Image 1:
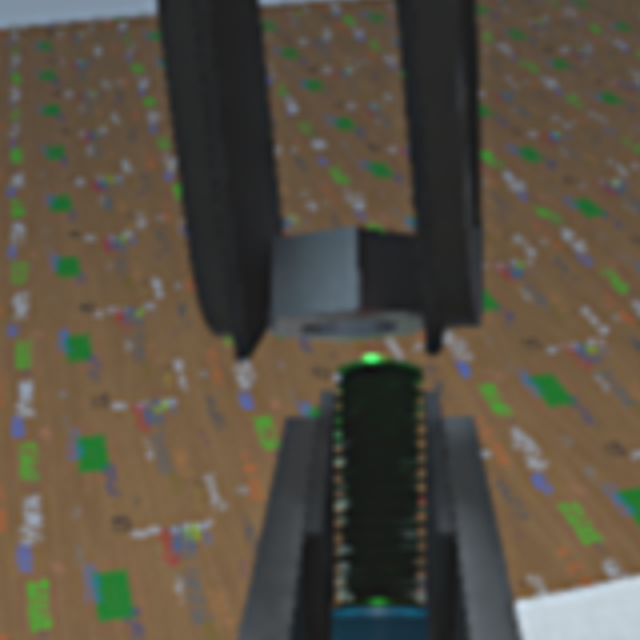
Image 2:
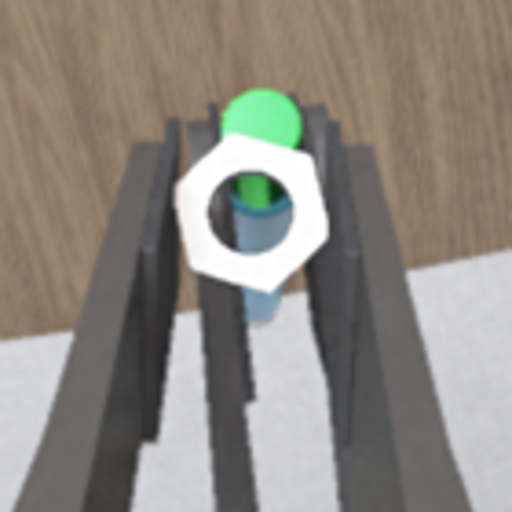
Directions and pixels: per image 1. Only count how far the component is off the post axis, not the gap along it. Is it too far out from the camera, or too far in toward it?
Too far in toward the camera, 9.4 mm.
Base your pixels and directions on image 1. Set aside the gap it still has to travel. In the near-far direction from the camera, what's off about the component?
It's too near the camera.
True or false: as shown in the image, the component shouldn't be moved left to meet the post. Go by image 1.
True
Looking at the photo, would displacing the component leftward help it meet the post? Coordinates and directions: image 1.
No
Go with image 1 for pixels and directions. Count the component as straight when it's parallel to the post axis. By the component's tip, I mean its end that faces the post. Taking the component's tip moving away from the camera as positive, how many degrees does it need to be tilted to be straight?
-7°
